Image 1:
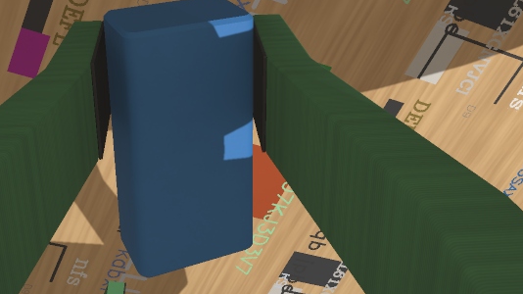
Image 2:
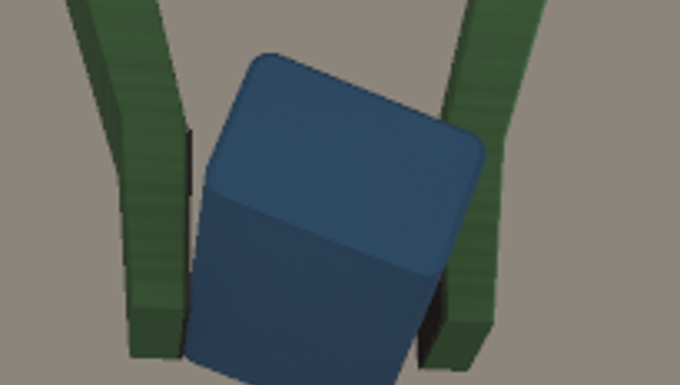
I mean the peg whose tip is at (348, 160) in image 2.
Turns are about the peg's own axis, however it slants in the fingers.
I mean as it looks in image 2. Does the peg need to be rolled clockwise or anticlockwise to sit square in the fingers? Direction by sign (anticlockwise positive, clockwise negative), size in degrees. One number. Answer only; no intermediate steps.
20
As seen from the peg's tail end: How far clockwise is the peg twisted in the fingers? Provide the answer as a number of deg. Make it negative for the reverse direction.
-20
